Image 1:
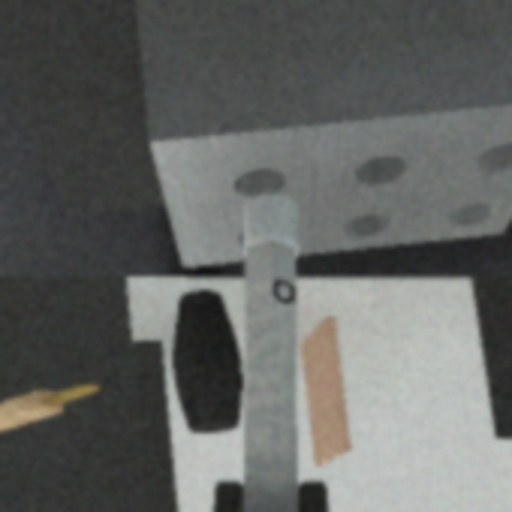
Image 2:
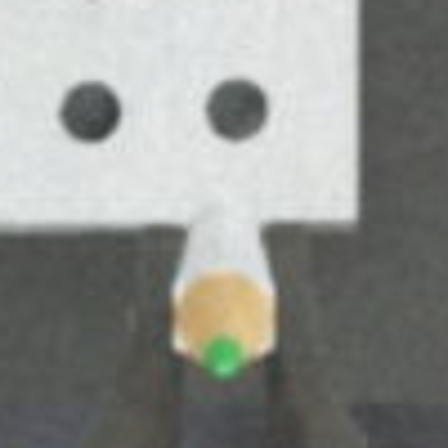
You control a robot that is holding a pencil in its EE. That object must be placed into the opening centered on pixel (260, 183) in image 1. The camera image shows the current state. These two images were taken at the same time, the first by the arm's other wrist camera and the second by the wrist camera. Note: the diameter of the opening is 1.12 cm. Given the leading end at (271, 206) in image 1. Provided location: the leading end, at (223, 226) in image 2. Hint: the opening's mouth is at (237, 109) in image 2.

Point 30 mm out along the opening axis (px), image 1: (276, 322)
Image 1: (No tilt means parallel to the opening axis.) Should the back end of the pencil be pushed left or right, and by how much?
Right, 6°
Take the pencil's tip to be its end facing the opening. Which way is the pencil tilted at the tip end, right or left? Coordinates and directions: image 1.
Right
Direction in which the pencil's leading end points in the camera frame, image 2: [0.00, -0.10, 1.00]
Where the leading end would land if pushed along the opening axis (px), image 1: (261, 125)
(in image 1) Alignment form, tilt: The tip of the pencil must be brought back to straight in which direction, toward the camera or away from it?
The tip must be brought back 9° toward the camera.
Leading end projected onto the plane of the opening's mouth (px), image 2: (234, 231)
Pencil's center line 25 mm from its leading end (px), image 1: (271, 333)
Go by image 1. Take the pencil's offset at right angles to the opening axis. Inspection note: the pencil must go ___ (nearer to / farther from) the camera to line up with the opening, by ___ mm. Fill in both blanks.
Farther from, 20.5 mm
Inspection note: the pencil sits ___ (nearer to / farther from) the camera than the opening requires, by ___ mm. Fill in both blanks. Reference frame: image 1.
Nearer to, 20.5 mm
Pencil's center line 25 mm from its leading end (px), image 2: (223, 244)
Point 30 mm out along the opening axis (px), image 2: (216, 78)
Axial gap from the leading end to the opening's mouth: 15.6 mm
